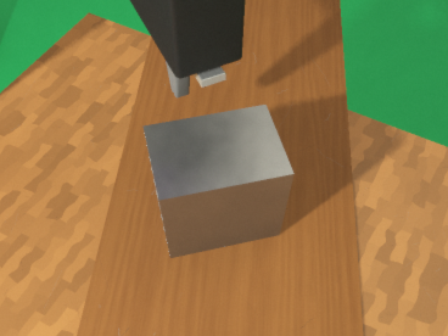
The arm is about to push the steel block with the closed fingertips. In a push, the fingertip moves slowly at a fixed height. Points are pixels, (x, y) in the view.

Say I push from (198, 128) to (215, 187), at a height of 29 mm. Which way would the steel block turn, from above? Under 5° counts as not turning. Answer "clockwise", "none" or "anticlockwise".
none
